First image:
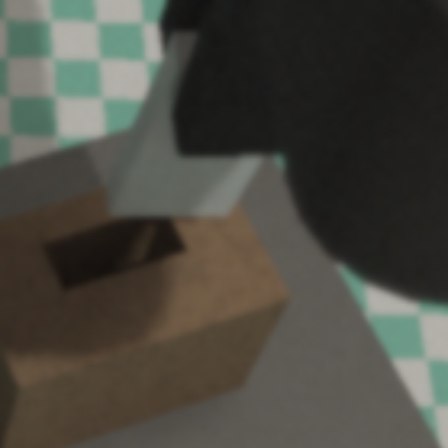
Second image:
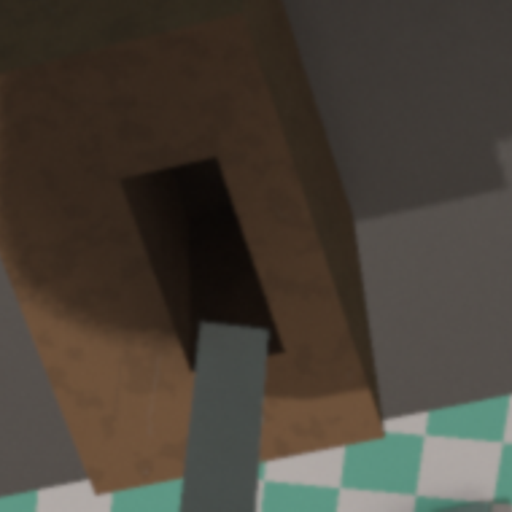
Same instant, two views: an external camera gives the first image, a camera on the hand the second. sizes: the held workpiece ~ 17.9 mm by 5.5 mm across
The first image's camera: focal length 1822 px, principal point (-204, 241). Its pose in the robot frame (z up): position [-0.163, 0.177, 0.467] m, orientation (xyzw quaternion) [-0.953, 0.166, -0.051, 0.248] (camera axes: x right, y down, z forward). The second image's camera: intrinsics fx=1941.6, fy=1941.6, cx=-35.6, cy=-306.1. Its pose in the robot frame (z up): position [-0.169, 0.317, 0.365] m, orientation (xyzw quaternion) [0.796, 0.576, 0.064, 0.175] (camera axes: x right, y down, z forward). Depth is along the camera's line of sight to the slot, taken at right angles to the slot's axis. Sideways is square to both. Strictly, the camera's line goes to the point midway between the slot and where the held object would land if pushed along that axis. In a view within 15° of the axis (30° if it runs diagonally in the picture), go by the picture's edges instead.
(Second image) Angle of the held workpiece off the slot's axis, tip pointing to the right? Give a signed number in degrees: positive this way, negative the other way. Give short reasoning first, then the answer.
Tip at (229, 410)
10 mm back along its center line: (221, 499)
If it were straight, that would be at (233, 498)
The difference has a component of 11.5 px to the left
At about 12.76 px/mm, that's 11.5 / 12.76 = 0.9 mm
Its tail end leans asin(0.9 / 10) = 5° that way, so its tip points to the right
Answer: 5
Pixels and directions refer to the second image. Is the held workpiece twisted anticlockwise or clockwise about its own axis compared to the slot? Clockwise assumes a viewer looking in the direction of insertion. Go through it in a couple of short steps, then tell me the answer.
Across its tip, its midline runs from (197, 406) to (262, 414)
Matched to the slot, that would run from (198, 414) to (261, 405)
So it's rolled about 19° clockwise
Answer: Clockwise
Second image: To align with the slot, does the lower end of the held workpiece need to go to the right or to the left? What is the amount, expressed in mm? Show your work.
Tip at (229, 410), slot at (203, 266)
Gap along the axis ≈ 10.6 mm
Pushed straight in, it lands at (226, 327)
Its miss has a component of 21.3 px to the right
Scale that way ≈ 11.4 px/mm
Offset = 21.3 / 11.4 = 1.9 mm
Answer: 1.9 mm left
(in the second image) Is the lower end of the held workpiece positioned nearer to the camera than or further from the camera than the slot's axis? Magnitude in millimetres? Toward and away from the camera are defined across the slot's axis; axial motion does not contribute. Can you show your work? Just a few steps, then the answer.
The second image: tip at (229, 410), slot at (203, 266)
The first image: tip at (166, 199), slot at (114, 247)
Let g be the gap along the axis, d the offset away from the second image's camera, and s the offset to the right in the second image
s ≈ 1.9 mm
In the second image it looks 11.5 mm out along the axis: 0.6 g + 0.8 d - 0.01 s = 11.5
In the first image it looks 5.0 mm across the axis (right is positive): 0.9 d - 0.44 s = 5.0
Solving: g = 10.6 mm, d = 6.5 mm
Answer: 6.5 mm further
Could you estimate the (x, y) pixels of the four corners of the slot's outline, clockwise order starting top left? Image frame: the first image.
(40, 244), (164, 204), (188, 250), (63, 291)
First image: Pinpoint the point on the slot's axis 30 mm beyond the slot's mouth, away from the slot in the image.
(150, 143)
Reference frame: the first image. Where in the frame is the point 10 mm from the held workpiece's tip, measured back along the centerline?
(182, 170)
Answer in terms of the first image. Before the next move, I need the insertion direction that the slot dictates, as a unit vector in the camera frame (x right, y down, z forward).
[-0.02, 0.49, 0.87]
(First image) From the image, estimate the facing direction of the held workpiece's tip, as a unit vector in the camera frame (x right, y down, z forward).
[-0.04, 0.41, 0.91]
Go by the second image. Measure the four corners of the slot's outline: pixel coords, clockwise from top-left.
(119, 179), (216, 156), (285, 352), (190, 372)
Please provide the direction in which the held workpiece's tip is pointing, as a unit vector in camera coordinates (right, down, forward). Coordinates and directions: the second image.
[0.19, -0.37, 0.91]
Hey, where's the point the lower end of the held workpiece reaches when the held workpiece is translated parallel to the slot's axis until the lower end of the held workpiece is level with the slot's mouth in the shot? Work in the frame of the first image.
(153, 234)
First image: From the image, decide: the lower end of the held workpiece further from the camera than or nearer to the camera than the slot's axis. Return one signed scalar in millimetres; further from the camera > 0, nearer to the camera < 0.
4.6
